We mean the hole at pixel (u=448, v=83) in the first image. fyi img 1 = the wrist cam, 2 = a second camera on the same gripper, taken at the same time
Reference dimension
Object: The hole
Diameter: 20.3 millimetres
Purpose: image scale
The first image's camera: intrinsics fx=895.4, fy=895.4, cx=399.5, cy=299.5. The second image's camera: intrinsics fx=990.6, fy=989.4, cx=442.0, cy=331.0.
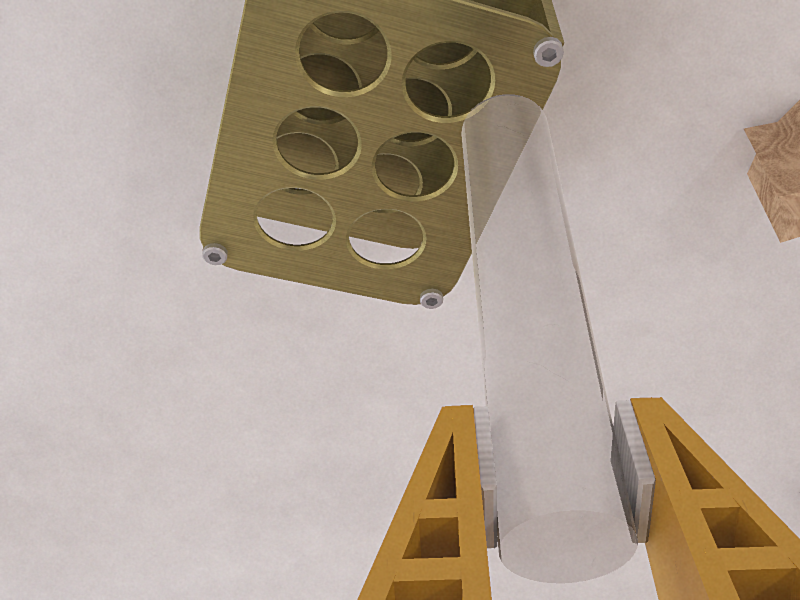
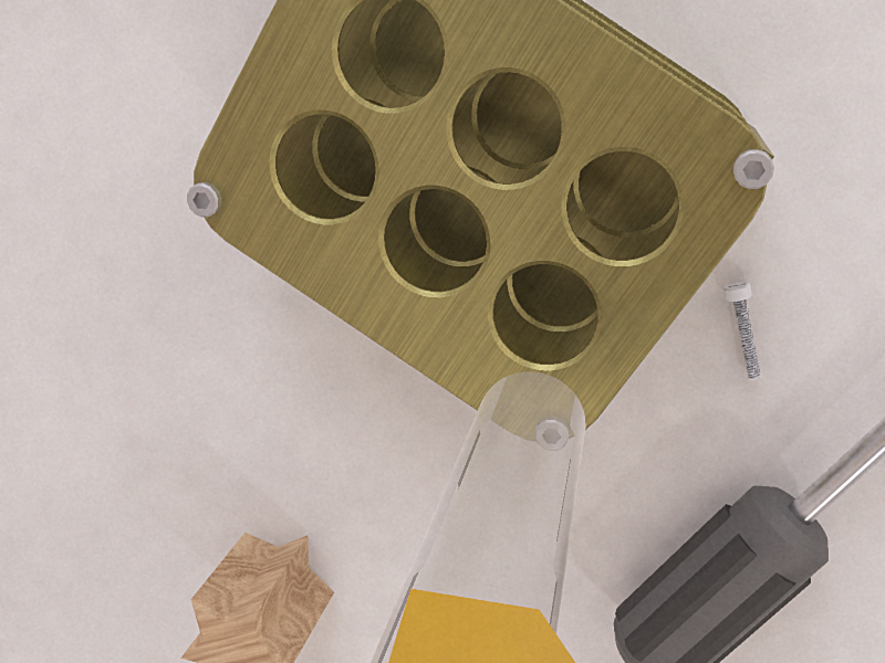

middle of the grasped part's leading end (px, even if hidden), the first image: (504,129)
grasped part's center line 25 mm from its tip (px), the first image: (515,202)
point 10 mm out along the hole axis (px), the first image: (451,107)
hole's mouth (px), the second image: (544,316)
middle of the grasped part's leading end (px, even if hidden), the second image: (532,420)
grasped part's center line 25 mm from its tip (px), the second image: (514,483)
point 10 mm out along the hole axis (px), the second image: (537,332)
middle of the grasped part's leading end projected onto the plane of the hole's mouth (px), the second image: (548,370)
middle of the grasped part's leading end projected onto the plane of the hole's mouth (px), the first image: (493,67)

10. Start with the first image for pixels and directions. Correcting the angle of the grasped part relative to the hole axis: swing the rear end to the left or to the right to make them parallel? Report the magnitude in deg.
right, 1°

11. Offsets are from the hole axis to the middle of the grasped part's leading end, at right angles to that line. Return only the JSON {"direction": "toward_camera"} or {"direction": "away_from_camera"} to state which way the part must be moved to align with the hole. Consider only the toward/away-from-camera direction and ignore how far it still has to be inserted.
{"direction": "away_from_camera"}

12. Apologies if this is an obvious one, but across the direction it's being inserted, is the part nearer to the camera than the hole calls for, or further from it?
nearer

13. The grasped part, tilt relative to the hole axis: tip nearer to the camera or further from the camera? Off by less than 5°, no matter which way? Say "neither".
neither

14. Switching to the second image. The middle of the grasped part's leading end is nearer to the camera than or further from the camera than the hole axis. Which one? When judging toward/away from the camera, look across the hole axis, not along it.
further

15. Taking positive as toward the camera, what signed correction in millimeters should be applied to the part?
+10.1 mm

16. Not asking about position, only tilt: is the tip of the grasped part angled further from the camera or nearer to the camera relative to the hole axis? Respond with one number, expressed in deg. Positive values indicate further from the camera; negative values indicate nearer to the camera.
1
